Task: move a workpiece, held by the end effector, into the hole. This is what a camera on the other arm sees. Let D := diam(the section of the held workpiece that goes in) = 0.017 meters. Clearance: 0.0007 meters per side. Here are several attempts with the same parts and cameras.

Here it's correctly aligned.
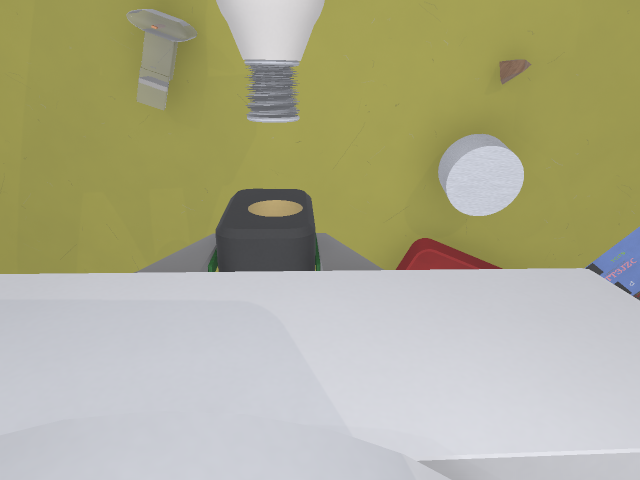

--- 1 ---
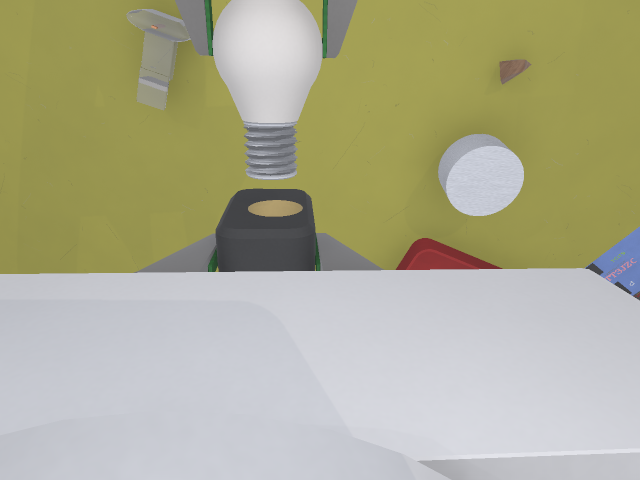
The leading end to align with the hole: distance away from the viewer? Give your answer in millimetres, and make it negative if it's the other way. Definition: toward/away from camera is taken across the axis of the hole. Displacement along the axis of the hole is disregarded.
1.7
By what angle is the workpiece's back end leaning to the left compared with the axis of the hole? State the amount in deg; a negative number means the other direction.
0
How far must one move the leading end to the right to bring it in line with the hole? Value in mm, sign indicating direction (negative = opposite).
0.9
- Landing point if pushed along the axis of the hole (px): (272, 209)
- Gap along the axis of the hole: 11.9 mm

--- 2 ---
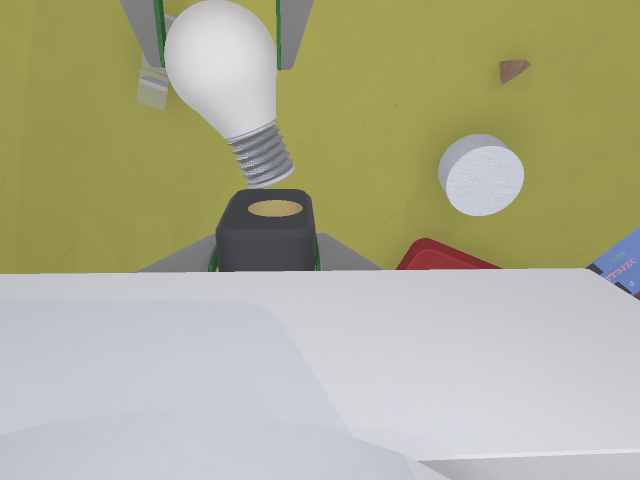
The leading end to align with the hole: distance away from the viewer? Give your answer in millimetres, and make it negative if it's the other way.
2.6
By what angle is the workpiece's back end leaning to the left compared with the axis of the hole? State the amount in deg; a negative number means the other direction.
21
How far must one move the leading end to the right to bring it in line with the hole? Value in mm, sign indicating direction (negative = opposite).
0.8
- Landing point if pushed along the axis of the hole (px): (273, 210)
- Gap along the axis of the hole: 10.9 mm

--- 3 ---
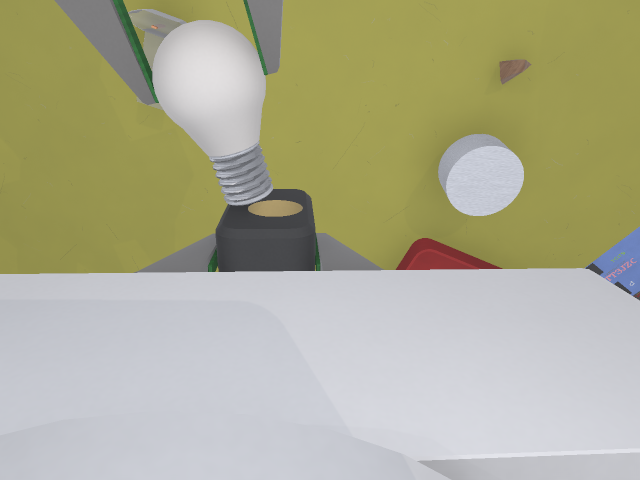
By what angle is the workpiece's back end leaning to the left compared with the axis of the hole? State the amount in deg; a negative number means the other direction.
15
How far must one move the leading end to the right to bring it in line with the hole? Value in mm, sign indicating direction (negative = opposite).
8.3
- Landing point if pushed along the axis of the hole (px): (250, 208)
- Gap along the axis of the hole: 4.7 mm

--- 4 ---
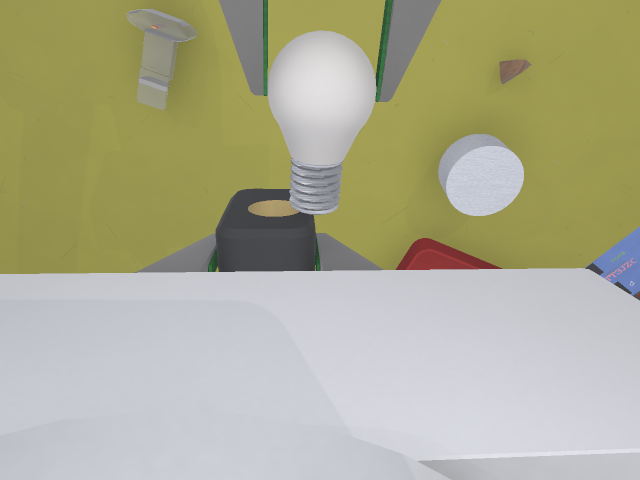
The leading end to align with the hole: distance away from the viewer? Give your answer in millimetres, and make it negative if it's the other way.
1.3
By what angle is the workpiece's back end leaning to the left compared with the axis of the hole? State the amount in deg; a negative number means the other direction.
-2
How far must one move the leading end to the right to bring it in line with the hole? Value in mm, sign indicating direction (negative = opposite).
-13.0
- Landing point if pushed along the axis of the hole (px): (314, 209)
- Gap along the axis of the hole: 1.7 mm

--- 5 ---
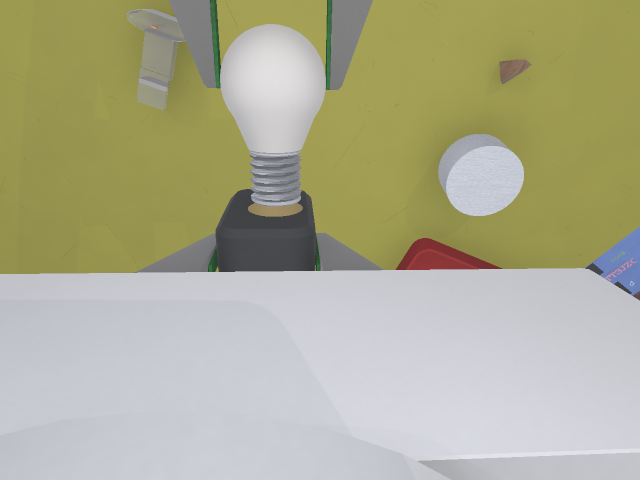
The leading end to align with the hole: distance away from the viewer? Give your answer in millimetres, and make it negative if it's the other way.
0.6
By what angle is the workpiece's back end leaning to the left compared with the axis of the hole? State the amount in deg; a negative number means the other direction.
0
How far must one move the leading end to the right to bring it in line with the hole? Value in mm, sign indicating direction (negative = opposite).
-0.4
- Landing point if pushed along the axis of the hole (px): (276, 208)
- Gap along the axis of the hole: 3.1 mm

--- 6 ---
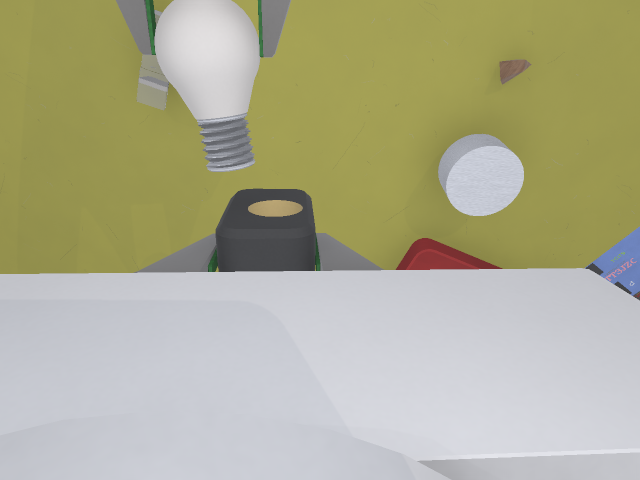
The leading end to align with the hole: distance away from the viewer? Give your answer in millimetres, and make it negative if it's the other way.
-9.8
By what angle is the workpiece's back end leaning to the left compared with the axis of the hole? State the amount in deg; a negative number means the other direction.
7
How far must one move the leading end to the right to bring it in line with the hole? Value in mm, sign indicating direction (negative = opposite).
14.1
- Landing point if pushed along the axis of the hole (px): (233, 200)
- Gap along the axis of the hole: 12.3 mm

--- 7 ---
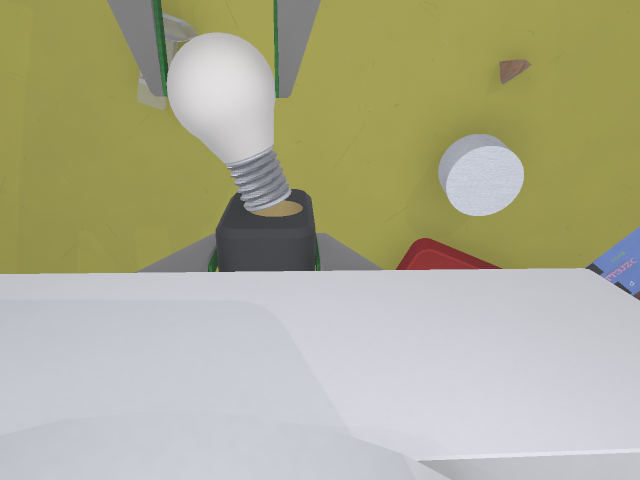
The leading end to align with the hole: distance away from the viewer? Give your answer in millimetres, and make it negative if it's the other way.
0.8
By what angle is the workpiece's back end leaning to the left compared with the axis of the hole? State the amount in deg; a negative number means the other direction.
20
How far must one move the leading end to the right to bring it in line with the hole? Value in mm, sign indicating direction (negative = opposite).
2.1
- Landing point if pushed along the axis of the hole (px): (269, 208)
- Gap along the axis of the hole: 2.8 mm
